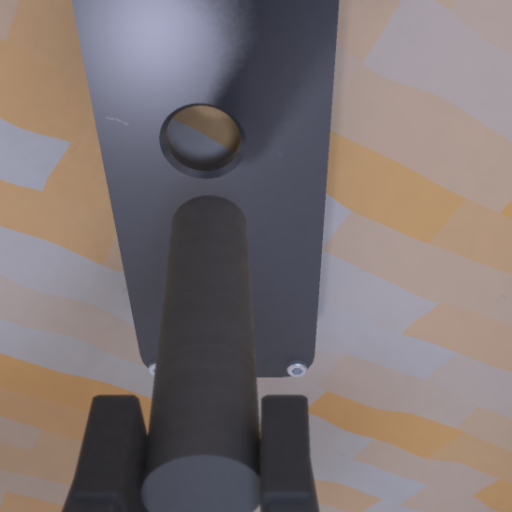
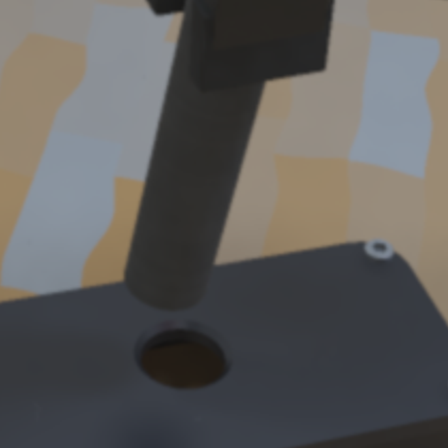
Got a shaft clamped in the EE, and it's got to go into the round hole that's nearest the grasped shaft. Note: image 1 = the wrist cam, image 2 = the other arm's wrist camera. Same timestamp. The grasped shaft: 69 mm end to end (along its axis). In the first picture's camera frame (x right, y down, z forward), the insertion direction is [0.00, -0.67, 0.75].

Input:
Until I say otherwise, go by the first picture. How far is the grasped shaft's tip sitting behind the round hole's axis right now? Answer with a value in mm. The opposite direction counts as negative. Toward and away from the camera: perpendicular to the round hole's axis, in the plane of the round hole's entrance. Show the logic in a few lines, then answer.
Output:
The first picture: tip at (209, 228), round hole at (202, 142)
The second picture: tip at (165, 280), round hole at (183, 354)
Let g be the gap along the axis, d the offset away from the first picture's camera, and s the offset to the right in the first picture
s ≈ 4.0 mm
In the first picture it looks 18.2 mm out along the axis: 0.52 g + 0.85 d - 0.02 s = 18.2
In the second picture it looks 14.0 mm out along the axis: 0.71 g - 0.16 d - 0.68 s = 14.0
Solving: g = 25.0 mm, d = 6.2 mm
Answer: 6.2

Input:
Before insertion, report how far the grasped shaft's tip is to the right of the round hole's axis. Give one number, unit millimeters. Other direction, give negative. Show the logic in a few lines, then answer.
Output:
Tip at (209, 228), round hole at (202, 142)
Gap along the axis ≈ 24.8 mm
Pushed straight in, it lands at (216, 166)
Its miss has a component of 16.5 px to the right
Scale that way ≈ 4.11 px/mm
Offset = 16.5 / 4.11 = 4.0 mm
Answer: 4.0

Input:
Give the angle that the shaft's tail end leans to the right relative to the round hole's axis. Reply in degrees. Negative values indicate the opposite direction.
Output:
3

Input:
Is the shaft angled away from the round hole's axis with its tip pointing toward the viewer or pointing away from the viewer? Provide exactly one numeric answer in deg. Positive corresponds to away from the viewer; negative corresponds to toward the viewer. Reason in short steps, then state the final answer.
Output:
If it were straight, the shaft would be seen about 39° from end-on
It's seen about 32° from end-on
Its tail end leans 39 - 32 = 7° toward the viewer, so its tip points away from the viewer
Answer: 7
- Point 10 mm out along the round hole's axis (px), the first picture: (199, 165)
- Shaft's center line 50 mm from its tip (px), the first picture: (205, 395)
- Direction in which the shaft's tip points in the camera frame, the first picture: [-0.06, -0.59, 0.81]
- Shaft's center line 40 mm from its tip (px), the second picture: (206, 122)
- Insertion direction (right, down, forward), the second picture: [-0.06, 0.71, 0.70]
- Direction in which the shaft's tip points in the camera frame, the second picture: [-0.17, 0.68, 0.71]
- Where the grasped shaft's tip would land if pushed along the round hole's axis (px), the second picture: (157, 369)

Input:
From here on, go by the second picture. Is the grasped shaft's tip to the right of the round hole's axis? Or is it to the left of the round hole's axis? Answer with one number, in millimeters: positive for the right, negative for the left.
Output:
-5.1

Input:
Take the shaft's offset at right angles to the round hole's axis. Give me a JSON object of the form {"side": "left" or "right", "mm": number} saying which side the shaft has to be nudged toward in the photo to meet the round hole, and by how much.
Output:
{"side": "right", "mm": 5.1}

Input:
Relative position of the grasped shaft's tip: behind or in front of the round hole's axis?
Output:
In front
